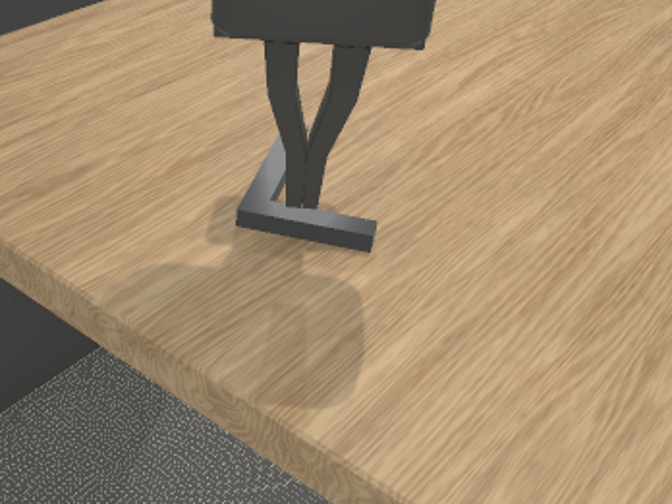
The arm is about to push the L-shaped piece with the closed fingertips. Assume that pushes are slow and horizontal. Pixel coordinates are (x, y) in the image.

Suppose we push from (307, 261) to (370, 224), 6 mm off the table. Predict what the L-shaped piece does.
It slides, and turns counterclockwise by about 25° (seen from above).
